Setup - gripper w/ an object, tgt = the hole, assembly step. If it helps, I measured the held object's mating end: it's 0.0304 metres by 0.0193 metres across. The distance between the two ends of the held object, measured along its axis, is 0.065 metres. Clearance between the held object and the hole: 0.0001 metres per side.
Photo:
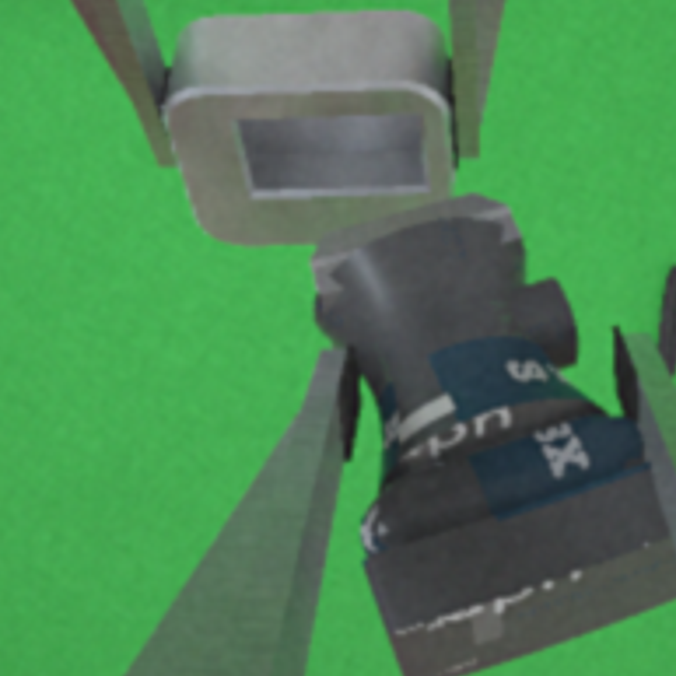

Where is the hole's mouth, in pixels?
[332, 158]

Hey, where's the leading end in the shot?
[403, 242]

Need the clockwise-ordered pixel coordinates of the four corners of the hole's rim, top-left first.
[235, 123], [417, 117], [425, 189], [254, 194]

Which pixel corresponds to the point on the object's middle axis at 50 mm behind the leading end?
[518, 516]

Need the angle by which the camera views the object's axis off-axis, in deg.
53°

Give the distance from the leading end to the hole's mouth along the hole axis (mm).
23 mm

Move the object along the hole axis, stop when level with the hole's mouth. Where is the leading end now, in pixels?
[402, 130]

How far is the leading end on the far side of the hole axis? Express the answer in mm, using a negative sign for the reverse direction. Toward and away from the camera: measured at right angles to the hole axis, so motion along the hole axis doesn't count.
-8

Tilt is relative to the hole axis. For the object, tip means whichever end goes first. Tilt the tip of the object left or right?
Right

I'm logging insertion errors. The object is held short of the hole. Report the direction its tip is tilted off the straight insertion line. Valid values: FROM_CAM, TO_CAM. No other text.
FROM_CAM

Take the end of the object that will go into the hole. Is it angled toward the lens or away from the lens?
Away from the lens
